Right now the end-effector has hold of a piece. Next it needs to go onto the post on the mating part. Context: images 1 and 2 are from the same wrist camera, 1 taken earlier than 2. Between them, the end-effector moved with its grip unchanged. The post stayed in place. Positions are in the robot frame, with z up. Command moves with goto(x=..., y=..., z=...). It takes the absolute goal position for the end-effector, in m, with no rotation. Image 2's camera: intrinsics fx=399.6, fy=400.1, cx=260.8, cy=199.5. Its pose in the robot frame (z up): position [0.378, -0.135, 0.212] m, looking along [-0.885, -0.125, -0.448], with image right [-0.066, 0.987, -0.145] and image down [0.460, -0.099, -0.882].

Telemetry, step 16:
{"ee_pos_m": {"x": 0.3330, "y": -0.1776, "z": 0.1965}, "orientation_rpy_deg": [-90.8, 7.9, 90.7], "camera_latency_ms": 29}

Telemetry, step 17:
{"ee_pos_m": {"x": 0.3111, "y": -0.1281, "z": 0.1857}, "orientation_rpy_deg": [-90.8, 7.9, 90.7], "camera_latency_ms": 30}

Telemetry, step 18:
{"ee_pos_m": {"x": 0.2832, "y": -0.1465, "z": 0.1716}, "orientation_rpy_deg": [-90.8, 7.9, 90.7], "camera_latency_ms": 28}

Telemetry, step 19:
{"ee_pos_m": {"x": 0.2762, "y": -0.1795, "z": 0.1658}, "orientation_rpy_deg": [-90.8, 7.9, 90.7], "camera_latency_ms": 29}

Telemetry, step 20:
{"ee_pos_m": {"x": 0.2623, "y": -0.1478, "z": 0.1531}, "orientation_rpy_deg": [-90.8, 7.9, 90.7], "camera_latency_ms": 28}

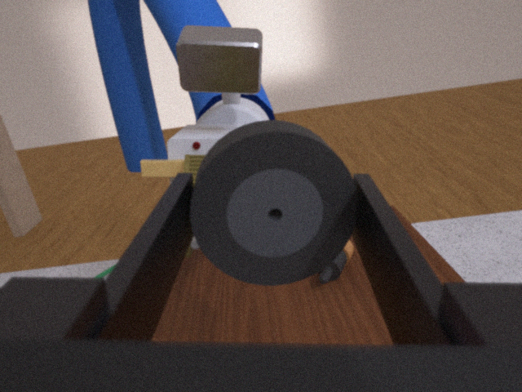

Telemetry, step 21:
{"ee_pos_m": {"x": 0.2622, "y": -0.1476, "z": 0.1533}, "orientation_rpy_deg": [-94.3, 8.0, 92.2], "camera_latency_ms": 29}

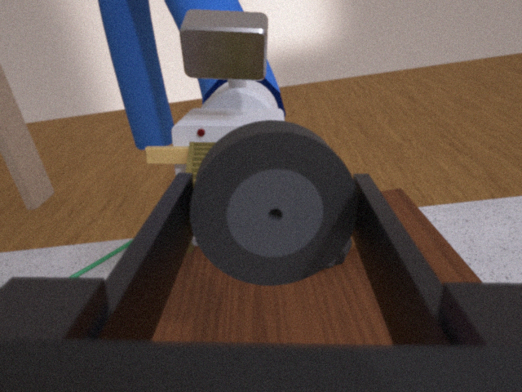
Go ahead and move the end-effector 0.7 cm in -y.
goto(x=0.2622, y=-0.1546, z=0.1533)

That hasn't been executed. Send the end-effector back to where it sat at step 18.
goto(x=0.2832, y=-0.1465, z=0.1716)
